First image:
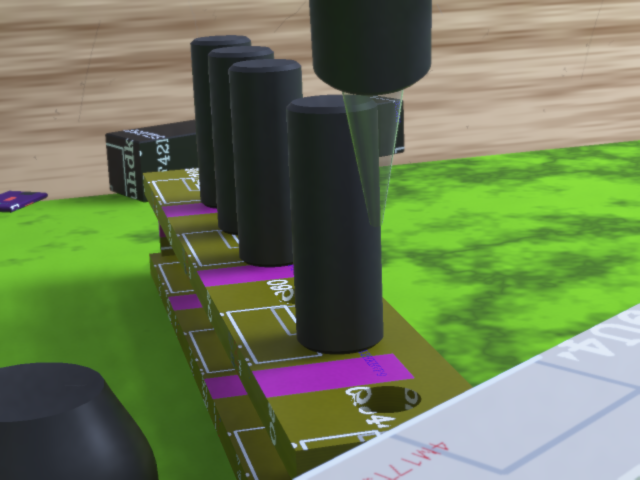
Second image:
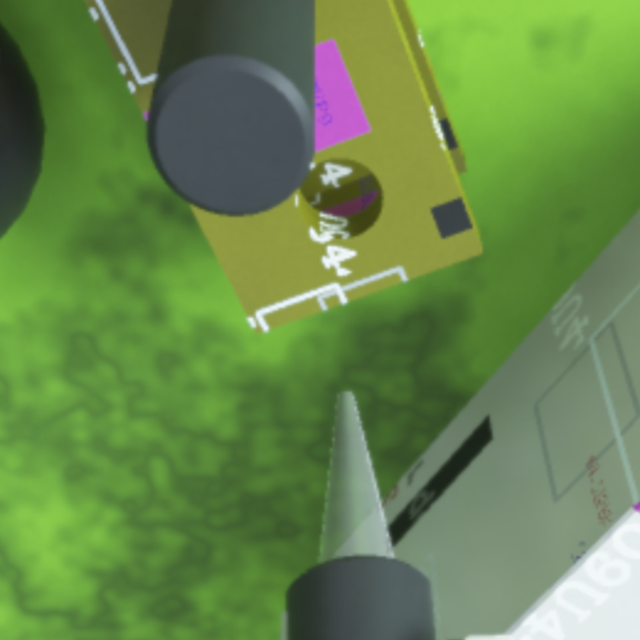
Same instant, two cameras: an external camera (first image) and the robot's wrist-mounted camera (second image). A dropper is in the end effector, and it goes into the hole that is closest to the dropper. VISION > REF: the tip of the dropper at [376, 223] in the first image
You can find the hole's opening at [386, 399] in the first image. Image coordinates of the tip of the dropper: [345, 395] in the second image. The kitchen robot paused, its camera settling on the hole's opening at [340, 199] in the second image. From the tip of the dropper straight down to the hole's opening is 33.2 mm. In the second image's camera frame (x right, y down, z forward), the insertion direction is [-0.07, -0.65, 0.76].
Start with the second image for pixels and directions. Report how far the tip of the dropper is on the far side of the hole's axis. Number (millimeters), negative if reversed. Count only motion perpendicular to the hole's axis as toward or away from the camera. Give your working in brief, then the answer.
The second image: tip at [345, 395], hole at [340, 199]
The first image: tip at [376, 223], hole at [386, 399]
Let g be the gap along the axis, d the offset away from the second image's camera, and s the offset to the right in the second image
s ≈ -0.2 mm
In the second image it looks 23.2 mm out along the axis: 0.43 g + 0.9 d = 23.2
In the first image it looks 26.7 mm out along the axis: 0.92 g - 0.39 d - 0.03 s = 26.7
Solving: g = 33.2 mm, d = 9.9 mm
Final answer: 9.9
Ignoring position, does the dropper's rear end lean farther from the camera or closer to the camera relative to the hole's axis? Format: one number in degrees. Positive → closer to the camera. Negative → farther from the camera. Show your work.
If it were straight, the dropper would be seen about 33° from end-on
It's seen about 54° from end-on
Its rear end leans 54 - 33 = 21° farther from the camera, so its tip points closer to the camera
Final answer: -21
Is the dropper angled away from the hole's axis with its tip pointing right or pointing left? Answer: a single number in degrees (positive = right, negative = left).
-2
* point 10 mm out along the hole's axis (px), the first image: [385, 343]
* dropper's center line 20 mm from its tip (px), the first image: [373, 110]
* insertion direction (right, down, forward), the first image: [0.04, 0.96, 0.26]
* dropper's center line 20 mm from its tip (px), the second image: [355, 536]
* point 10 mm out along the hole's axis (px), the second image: [341, 233]
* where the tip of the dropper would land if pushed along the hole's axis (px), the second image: [341, 265]
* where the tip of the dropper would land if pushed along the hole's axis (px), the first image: [381, 423]
